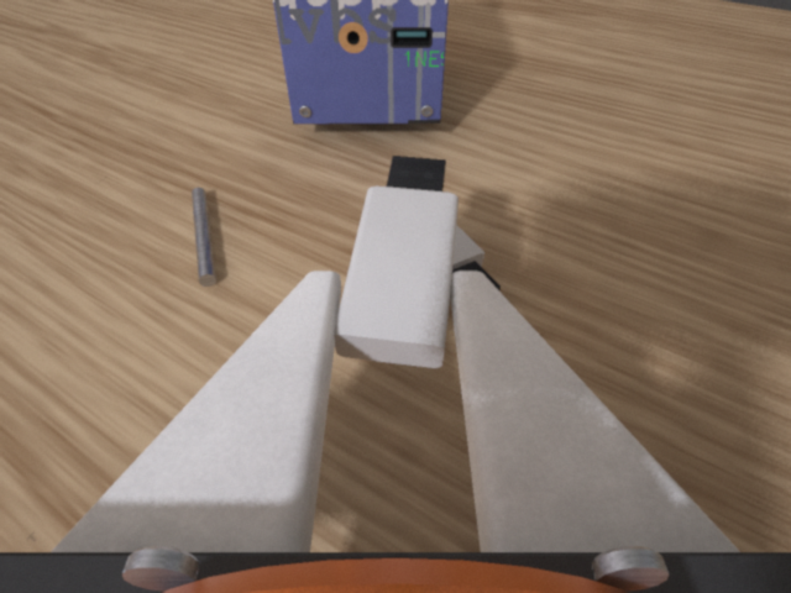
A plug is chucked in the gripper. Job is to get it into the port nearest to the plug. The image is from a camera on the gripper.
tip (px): (419, 164)
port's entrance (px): (411, 37)
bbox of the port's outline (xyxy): [392, 29, 430, 45]
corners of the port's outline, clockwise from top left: (392, 29), (430, 29), (430, 45), (392, 45)
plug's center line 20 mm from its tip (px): (408, 231)
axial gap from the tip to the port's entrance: 79 mm
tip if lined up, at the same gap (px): (419, 165)
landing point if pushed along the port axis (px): (411, 37)
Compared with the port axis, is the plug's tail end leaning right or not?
no
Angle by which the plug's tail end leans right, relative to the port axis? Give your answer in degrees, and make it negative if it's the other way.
-8.7
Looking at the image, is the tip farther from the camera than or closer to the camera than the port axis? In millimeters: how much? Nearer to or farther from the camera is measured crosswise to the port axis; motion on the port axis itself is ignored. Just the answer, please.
0 mm
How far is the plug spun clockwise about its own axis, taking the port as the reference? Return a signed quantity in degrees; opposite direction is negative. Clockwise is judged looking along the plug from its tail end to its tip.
0.2
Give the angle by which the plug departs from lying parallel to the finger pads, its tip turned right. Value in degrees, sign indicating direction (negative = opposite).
7.9
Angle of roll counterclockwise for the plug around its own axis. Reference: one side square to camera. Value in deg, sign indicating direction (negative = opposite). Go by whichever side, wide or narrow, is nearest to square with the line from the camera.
5.7
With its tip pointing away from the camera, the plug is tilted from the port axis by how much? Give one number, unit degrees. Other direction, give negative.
-8.7
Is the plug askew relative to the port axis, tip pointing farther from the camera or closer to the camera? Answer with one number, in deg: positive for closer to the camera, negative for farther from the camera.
8.7
